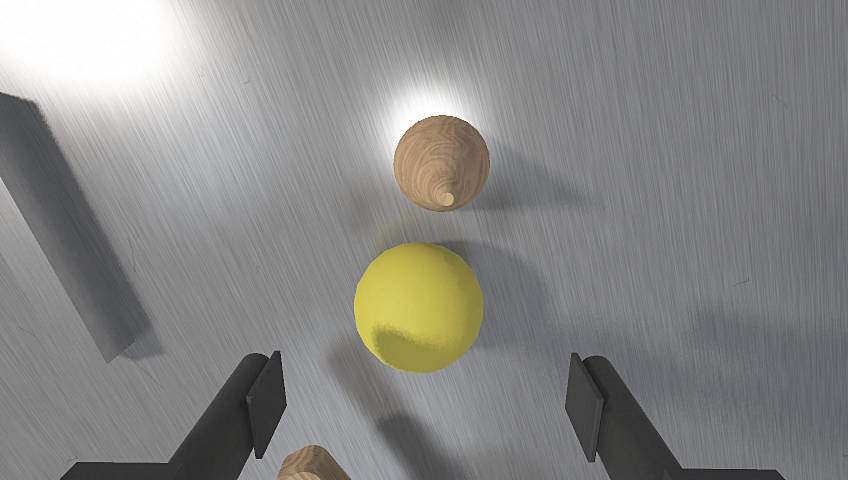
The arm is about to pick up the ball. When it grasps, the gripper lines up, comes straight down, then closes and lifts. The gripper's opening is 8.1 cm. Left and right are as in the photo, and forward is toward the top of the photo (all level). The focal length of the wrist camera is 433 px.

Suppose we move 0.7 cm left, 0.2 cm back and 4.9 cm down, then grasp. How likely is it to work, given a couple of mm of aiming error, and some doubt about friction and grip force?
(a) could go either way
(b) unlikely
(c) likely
c

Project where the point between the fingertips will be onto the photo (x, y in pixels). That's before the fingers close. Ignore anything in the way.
[410, 306]
